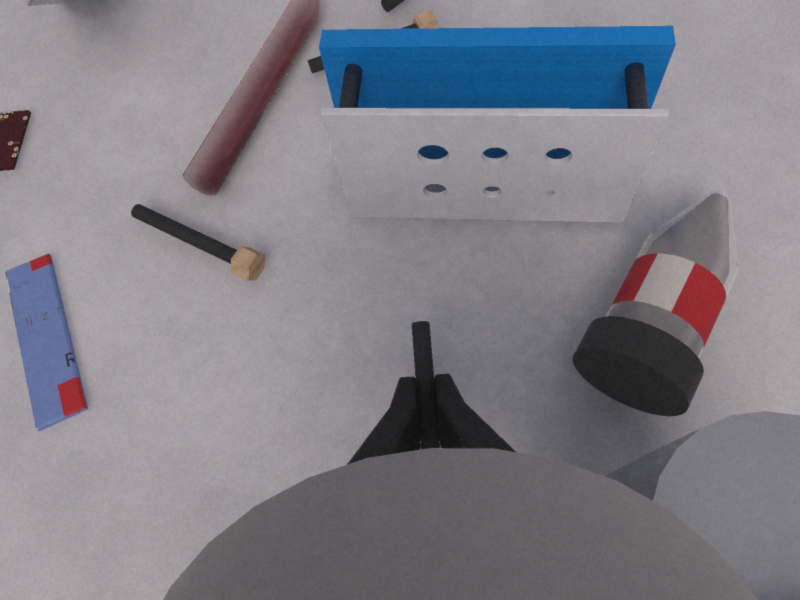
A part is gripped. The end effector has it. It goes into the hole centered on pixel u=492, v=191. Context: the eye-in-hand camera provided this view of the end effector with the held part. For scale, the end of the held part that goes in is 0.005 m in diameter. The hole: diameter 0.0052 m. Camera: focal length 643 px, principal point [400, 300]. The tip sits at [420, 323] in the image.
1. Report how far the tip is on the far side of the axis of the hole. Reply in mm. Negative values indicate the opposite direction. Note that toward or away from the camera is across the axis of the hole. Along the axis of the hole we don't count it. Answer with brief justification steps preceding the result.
Tip at [420, 323], hole at [492, 191]
Gap along the axis ≈ 43.1 mm
Pushed straight in, it lands at [429, 191]
Its miss has a component of 1.4 px further from the camera
Scale that way ≈ 1.95 px/mm
Offset = 1.4 / 1.95 = 0.7 mm
=> 0.7
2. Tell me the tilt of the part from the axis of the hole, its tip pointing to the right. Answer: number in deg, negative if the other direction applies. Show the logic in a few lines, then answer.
Tip at [420, 323]
30 mm back along its center line: [429, 435]
If it were straight, that would be at [412, 432]
The difference has a component of 16.1 px to the right
At about 3.92 px/mm, that's 16.1 / 3.92 = 4.1 mm
Its tail end leans asin(4.1 / 30) = 8° that way, so its tip points to the left
=> -8
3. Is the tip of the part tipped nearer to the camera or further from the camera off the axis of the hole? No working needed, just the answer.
nearer
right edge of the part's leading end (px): [429, 322]
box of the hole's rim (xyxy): [483, 186, 501, 196]
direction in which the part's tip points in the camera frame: [-0.07, -0.96, 0.28]
